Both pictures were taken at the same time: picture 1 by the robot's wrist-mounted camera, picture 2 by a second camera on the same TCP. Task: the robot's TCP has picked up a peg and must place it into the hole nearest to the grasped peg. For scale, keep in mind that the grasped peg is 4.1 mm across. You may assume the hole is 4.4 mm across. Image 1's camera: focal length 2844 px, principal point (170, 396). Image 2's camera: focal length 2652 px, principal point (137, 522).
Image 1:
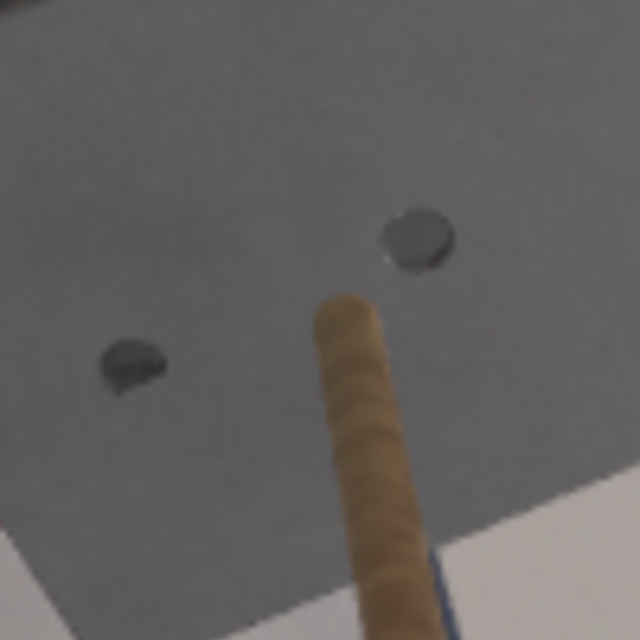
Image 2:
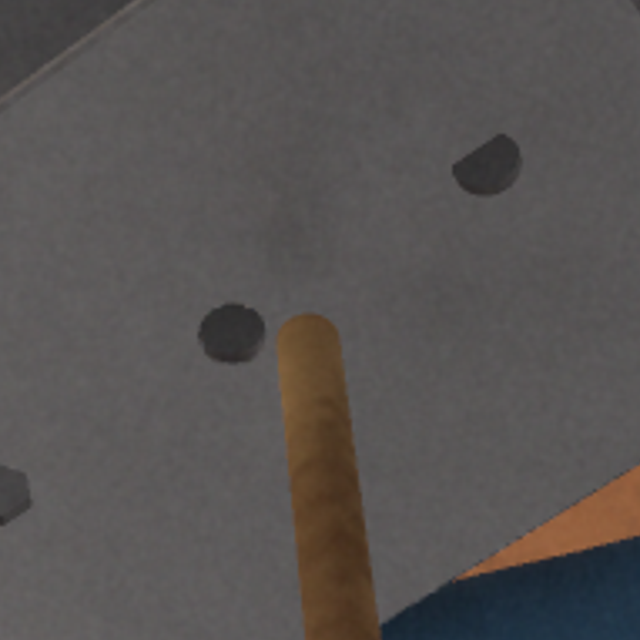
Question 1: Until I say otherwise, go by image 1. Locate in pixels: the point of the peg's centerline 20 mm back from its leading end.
(374, 478)
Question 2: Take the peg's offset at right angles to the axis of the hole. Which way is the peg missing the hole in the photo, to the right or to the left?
It's missing it to the left.
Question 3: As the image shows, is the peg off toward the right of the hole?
No
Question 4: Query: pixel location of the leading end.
(345, 324)
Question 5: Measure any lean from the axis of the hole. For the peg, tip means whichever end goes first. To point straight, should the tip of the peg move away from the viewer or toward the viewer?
toward
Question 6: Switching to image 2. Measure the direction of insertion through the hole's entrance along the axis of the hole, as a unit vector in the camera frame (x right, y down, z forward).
[-0.01, -0.51, 0.86]
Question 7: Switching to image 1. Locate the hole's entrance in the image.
(417, 241)
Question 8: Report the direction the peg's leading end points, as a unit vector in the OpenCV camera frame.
[-0.02, -0.45, 0.89]
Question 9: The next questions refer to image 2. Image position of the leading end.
(307, 341)
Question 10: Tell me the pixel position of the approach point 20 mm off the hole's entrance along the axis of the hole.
(248, 483)
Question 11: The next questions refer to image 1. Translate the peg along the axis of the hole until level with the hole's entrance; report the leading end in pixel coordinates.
(339, 271)
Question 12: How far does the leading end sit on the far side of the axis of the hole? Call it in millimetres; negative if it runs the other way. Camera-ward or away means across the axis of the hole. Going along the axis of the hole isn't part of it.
1.3
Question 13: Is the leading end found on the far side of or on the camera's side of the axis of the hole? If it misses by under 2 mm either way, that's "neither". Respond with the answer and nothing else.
neither
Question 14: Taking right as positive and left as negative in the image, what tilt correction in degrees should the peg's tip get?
2°
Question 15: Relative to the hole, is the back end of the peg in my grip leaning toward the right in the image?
Yes
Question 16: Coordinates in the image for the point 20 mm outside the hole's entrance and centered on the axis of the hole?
(445, 405)
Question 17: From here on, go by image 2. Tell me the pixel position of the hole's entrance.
(233, 334)
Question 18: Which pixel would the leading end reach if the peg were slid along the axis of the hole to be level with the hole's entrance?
(300, 294)
